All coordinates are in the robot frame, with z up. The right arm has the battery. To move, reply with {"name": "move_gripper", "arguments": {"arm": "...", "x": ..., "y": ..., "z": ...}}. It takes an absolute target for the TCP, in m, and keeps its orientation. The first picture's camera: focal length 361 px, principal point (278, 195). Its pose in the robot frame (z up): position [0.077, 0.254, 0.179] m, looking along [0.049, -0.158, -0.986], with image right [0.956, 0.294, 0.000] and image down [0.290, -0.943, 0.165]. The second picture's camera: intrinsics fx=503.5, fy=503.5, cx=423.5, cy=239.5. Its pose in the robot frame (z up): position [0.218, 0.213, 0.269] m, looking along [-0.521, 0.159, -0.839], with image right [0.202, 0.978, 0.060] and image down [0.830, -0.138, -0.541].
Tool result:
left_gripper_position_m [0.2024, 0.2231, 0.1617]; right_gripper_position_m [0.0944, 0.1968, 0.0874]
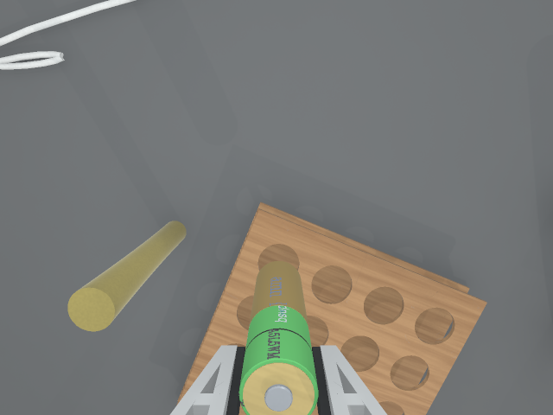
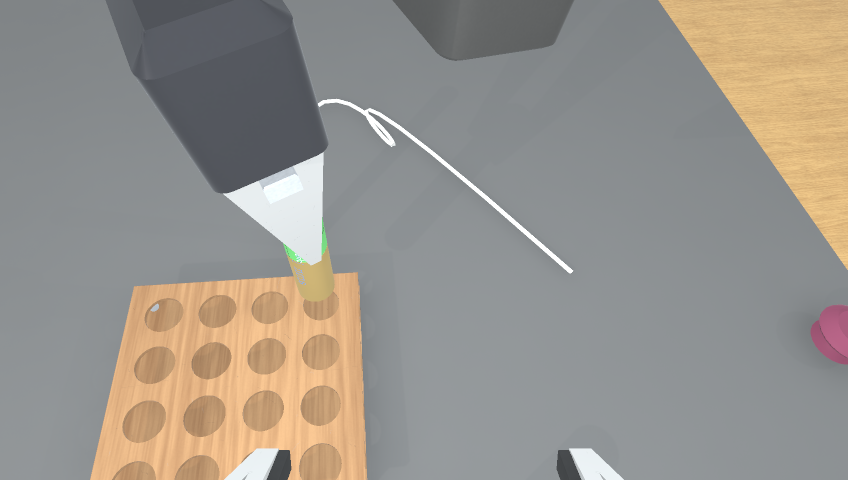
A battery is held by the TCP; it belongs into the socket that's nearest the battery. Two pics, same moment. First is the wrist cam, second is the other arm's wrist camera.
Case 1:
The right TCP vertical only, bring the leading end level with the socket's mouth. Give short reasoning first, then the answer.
Now at [0.0944, 0.1968, 0.0874]
Move by [0.0000, 0.0000, -0.0212]
x: 0.0944 + 0.0000 = 0.0944
y: 0.1968 + 0.0000 = 0.1968
z: 0.0874 - 0.0212 = 0.0662
Final answer: {"name": "move_gripper", "arguments": {"arm": "right", "x": 0.0944, "y": 0.1968, "z": 0.0662}}
